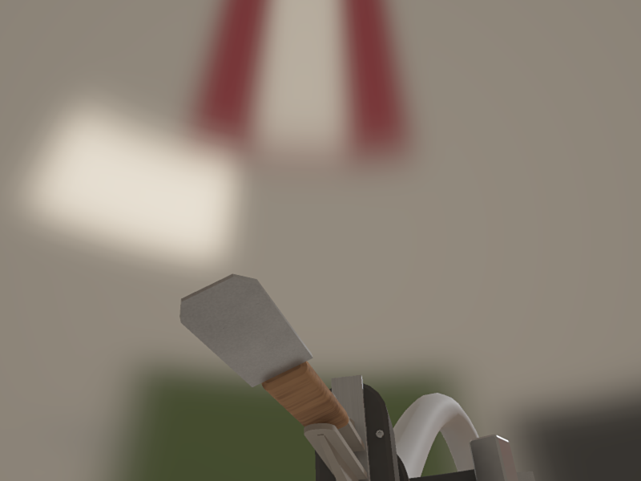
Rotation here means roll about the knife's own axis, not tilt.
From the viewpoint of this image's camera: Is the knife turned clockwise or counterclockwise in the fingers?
counterclockwise
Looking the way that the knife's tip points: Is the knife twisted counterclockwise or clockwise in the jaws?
clockwise
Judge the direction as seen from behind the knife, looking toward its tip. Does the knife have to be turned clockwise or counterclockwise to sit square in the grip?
counterclockwise
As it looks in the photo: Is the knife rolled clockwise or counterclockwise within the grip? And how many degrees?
counterclockwise, 19°
